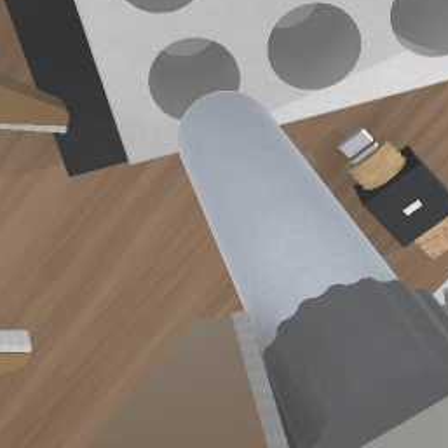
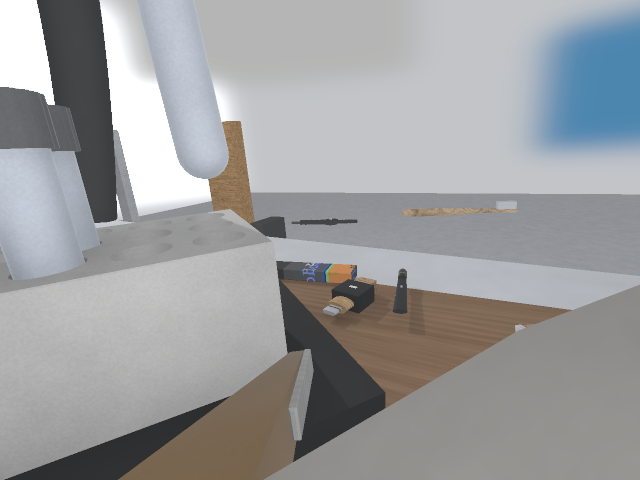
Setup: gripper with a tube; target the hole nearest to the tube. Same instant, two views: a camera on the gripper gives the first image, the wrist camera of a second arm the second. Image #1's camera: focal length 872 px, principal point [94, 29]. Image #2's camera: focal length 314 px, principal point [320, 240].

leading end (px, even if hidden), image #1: [217, 123]
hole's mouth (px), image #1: [194, 80]
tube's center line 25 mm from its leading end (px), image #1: [251, 181]
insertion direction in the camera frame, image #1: [0.03, -0.33, 0.94]
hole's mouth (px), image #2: [219, 237]
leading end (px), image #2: [209, 178]
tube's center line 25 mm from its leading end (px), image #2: [190, 102]
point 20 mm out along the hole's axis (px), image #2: [209, 180]
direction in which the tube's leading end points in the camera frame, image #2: [0.18, 0.97, 0.19]
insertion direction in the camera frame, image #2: [0.08, 0.96, 0.27]
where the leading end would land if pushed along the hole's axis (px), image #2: [219, 236]
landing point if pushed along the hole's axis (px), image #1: [206, 78]
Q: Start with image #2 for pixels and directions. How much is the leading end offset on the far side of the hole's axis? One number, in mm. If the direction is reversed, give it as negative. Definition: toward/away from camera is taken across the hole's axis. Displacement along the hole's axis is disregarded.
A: 2.5
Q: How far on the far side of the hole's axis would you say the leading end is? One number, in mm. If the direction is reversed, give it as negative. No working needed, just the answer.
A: 2.5
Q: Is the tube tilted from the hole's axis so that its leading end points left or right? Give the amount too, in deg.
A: 4° right
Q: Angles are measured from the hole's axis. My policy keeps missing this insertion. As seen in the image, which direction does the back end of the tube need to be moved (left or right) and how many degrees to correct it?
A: Right, 4 degrees
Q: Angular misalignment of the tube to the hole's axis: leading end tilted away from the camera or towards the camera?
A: towards
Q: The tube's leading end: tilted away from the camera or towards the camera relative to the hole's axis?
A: towards
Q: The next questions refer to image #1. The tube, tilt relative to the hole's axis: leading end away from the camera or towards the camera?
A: away
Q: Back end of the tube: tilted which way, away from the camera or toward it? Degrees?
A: Toward the camera, 4°
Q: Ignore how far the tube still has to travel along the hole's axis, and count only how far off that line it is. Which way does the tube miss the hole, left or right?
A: right
